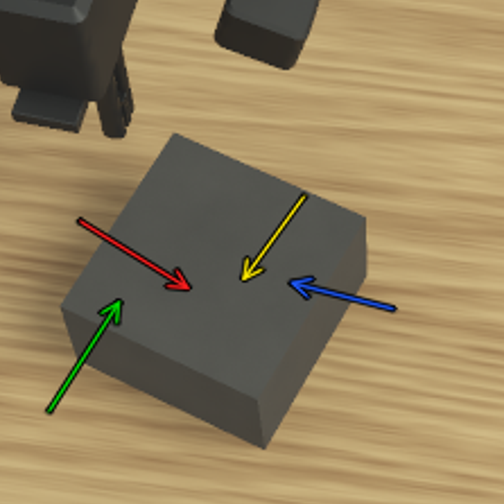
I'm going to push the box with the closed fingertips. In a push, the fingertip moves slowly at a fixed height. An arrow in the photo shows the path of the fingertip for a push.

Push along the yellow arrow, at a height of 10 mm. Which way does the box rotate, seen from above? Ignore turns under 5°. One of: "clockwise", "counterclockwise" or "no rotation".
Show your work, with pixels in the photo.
The push goes from [304, 196] to [243, 278].
In the photo, it goes mostly down.
The center of mass is at [218, 290]. Projected to the push's height, it's at [221, 306].
The push's line passes through the center of mass.
Pushing down, through the center of mass, slides it with almost no turn.
Answer: no rotation
